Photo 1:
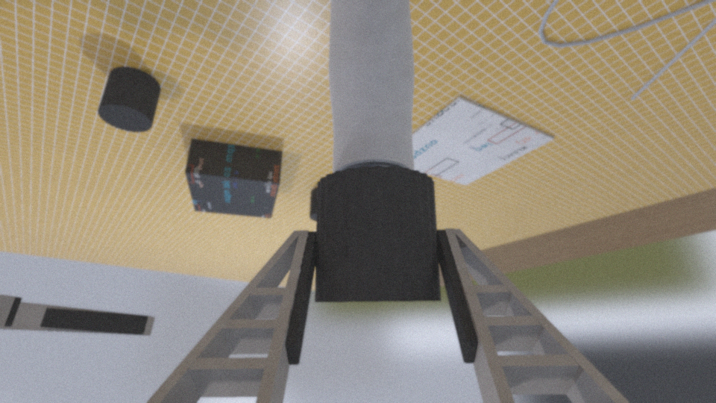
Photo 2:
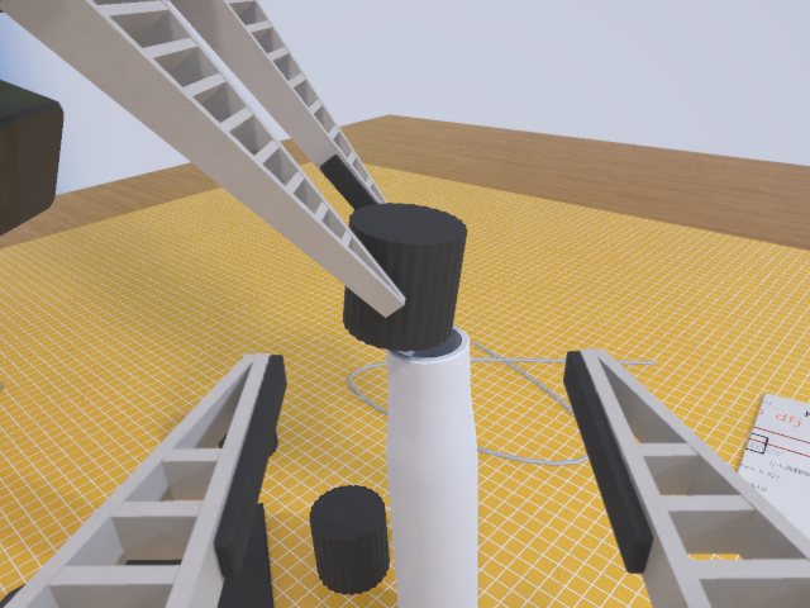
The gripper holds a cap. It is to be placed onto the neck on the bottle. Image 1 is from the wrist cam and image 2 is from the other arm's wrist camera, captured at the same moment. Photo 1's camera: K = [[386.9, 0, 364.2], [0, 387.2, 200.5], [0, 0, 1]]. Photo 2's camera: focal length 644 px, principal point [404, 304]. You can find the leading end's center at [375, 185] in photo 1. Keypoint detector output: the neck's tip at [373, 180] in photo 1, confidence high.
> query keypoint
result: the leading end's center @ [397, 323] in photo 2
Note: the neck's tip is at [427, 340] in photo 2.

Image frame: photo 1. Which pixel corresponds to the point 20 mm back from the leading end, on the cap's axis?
[376, 256]
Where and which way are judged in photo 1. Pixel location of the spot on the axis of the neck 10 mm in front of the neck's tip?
[374, 211]
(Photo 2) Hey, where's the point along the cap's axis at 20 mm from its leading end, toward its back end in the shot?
[404, 261]
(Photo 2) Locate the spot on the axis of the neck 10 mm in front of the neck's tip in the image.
[426, 310]
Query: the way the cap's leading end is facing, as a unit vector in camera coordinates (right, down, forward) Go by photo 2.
[-0.10, 0.89, 0.45]
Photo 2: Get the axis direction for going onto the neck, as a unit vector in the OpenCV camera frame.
[0.05, 0.89, 0.45]
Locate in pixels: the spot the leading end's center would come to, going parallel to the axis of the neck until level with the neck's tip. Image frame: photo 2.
[398, 339]
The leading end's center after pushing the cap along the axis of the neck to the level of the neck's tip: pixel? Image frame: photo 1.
[375, 167]
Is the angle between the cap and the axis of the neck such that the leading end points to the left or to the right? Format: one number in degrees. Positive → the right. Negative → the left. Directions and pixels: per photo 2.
-9
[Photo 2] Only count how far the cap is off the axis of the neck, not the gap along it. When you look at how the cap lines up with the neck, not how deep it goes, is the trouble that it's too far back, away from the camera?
Yes
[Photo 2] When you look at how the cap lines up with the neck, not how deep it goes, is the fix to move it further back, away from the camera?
No
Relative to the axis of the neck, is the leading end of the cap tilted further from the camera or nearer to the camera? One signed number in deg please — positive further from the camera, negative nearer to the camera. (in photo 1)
-9
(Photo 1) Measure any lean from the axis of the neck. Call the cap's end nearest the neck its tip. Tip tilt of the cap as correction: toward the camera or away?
As correction, the tip should be tilted 9° away from the camera.
